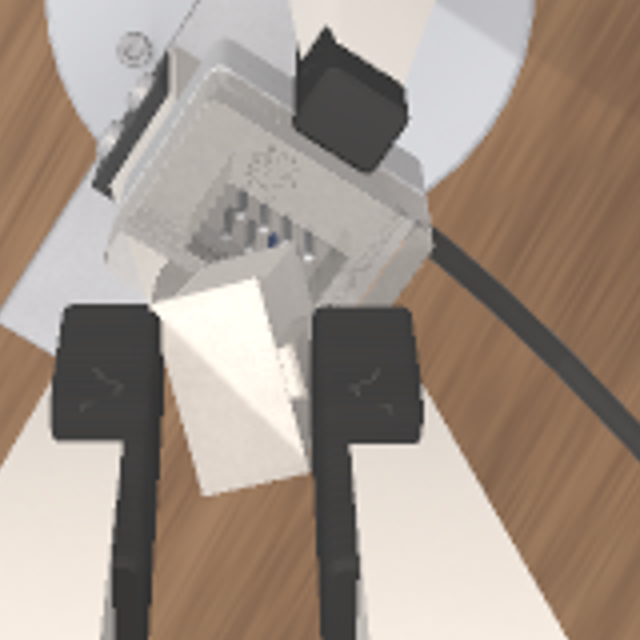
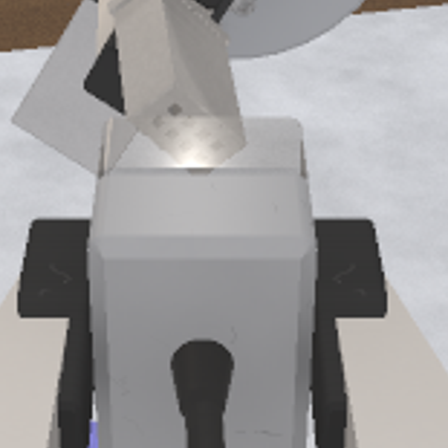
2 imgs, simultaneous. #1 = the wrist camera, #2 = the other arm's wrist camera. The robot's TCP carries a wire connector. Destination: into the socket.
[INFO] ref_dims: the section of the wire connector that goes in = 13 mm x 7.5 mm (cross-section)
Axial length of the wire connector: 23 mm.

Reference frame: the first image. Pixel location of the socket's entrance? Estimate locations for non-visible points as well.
(267, 253)
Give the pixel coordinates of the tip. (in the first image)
(272, 327)
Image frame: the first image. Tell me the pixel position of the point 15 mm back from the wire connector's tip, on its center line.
(246, 364)
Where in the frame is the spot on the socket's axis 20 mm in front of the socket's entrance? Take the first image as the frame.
(260, 336)
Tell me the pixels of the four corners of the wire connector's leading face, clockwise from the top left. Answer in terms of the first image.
(208, 263), (295, 241), (336, 391), (250, 412)
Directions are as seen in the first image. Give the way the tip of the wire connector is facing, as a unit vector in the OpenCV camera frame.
[0.16, -0.22, 0.96]
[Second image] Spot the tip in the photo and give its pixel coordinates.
(187, 134)
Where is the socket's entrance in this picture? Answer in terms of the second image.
(202, 226)
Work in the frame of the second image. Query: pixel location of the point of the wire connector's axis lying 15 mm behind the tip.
(175, 58)
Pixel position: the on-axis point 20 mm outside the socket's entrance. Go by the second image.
(202, 137)
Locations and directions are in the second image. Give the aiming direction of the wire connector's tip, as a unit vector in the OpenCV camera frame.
[0.11, 0.71, -0.69]
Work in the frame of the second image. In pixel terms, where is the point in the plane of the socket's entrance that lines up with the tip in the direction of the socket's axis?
(186, 228)
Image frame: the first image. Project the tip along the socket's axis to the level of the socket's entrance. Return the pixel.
(278, 239)
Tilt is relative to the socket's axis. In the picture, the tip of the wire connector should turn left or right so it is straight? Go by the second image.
left
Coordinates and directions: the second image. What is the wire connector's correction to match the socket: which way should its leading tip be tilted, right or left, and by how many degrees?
Left, 6 degrees
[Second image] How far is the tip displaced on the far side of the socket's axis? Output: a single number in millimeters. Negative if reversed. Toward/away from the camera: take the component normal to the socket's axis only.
0
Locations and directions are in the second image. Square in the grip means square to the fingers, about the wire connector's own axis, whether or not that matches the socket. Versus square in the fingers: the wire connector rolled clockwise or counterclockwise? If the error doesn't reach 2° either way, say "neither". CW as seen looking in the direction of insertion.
Counterclockwise
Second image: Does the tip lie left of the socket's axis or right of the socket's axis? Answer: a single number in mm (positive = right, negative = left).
-2
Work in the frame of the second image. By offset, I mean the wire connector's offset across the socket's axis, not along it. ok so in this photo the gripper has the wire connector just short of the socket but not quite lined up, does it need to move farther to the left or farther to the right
farther to the right
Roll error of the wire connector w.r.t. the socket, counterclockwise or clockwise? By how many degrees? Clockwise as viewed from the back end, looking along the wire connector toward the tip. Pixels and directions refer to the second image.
Clockwise, 41°
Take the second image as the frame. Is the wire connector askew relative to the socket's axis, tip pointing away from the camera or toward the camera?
Away
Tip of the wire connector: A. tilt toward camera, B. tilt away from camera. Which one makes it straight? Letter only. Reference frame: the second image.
A
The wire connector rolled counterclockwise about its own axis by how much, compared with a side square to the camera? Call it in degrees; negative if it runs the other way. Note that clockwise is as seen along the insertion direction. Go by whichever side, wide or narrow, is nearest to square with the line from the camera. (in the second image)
-33
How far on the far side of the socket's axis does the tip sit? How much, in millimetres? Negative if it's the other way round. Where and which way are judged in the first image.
-1
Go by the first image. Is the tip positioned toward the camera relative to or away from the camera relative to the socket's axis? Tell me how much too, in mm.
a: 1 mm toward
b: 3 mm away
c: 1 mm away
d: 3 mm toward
a
